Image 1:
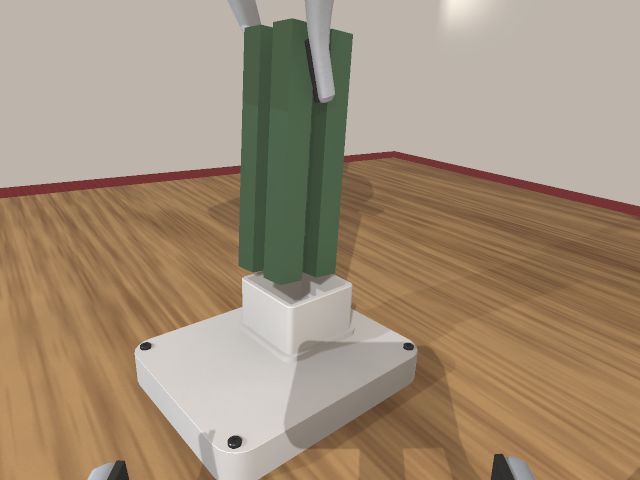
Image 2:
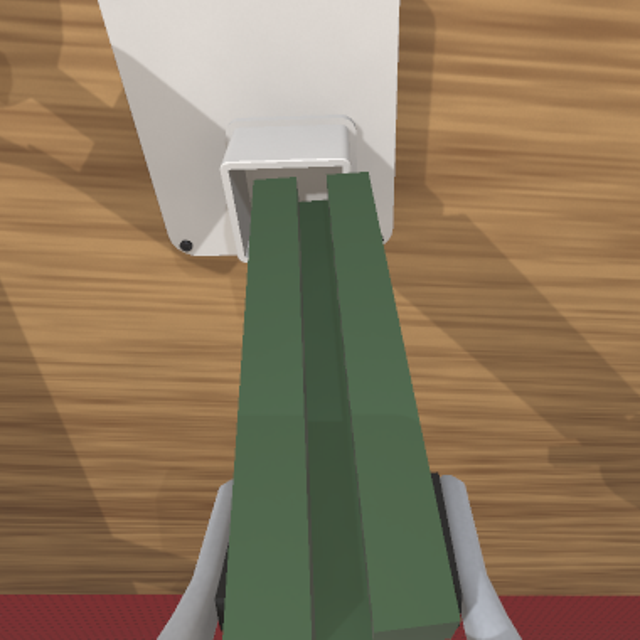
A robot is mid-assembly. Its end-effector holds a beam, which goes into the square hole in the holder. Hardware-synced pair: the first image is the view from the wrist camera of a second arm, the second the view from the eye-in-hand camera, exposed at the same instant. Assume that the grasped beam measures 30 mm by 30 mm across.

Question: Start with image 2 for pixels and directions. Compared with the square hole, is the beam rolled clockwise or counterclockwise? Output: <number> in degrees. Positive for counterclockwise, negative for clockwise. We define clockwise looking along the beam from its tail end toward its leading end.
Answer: 0
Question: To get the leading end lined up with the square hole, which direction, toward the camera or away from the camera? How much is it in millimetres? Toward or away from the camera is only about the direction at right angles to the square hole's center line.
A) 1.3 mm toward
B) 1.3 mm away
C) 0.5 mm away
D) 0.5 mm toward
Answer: B
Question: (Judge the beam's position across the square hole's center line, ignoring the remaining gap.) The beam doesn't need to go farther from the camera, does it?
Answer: Yes, it does.
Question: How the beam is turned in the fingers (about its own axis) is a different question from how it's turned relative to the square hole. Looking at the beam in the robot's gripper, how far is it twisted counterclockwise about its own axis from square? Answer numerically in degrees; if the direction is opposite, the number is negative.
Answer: 0
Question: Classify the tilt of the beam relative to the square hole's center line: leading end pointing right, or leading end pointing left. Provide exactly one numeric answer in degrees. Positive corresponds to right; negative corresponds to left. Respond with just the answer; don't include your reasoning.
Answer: -5
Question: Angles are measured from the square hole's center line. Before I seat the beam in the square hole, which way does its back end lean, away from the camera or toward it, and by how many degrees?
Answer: Away from the camera, by 5 degrees.
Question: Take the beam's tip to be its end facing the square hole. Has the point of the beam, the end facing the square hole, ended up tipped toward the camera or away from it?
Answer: Toward the camera
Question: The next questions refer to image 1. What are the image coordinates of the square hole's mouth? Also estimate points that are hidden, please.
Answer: (297, 280)
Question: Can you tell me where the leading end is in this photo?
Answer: (286, 269)
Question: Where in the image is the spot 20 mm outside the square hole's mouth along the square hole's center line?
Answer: (297, 236)
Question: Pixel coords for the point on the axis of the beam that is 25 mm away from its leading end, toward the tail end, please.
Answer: (289, 213)
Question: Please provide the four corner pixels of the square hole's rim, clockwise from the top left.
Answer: (246, 277), (301, 261), (347, 283), (291, 304)
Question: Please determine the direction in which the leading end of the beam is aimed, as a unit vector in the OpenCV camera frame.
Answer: [-0.06, 0.97, 0.23]
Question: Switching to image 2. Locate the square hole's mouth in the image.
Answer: (290, 214)
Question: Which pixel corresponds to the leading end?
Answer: (315, 218)
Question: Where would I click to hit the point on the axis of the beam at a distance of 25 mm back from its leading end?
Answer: (319, 285)
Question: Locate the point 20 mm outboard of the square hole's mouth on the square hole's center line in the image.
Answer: (285, 259)
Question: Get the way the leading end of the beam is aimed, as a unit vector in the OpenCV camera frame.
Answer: [-0.10, -0.68, 0.73]
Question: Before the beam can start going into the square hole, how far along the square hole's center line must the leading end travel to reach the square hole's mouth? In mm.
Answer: 2.8 mm
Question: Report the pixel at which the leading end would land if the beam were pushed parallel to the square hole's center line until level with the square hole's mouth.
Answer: (315, 213)
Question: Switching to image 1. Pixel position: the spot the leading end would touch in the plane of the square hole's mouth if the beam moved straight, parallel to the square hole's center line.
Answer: (286, 275)
